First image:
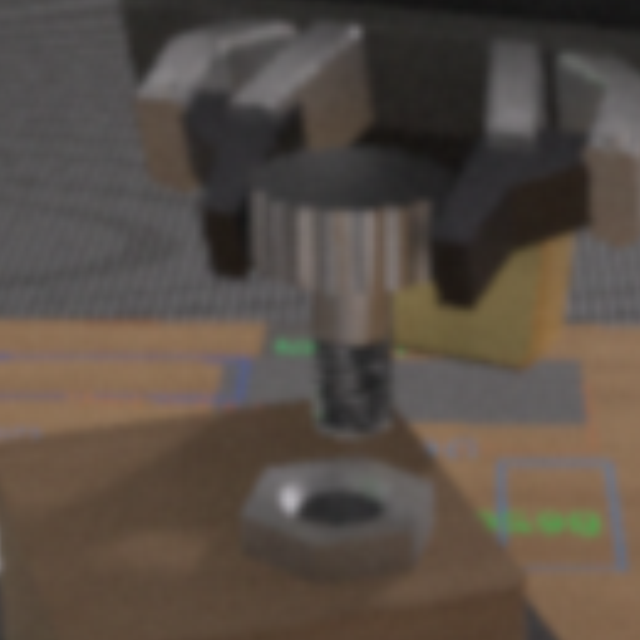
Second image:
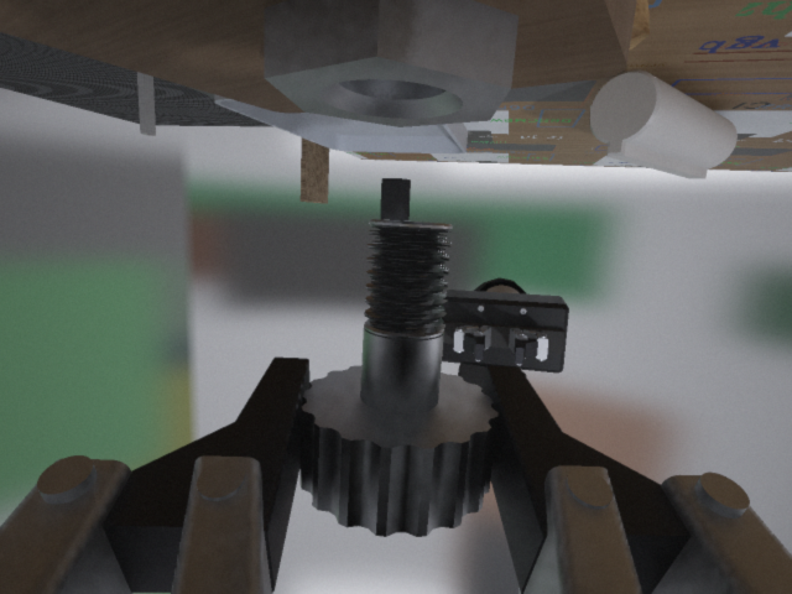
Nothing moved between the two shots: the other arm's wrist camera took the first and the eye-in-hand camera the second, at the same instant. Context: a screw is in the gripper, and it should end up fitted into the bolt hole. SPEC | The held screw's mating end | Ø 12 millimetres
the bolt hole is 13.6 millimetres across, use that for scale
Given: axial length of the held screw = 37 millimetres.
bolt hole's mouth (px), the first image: (338, 498)
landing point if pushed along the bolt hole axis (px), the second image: (418, 110)
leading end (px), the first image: (353, 423)
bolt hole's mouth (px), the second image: (391, 102)
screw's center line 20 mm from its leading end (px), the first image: (352, 296)
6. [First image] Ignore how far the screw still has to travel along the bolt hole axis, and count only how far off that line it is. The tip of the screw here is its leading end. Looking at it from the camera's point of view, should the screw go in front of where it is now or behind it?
behind
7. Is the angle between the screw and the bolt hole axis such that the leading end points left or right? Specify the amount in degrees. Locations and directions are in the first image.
0°
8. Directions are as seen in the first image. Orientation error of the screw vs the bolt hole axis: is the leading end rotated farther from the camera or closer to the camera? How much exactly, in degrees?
1° closer
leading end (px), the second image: (410, 221)
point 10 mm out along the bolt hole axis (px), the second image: (386, 185)
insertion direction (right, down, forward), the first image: [-0.03, 0.88, 0.47]
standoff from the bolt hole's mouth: 14.4 mm
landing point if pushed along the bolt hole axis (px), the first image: (354, 511)
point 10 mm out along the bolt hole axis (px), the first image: (337, 438)
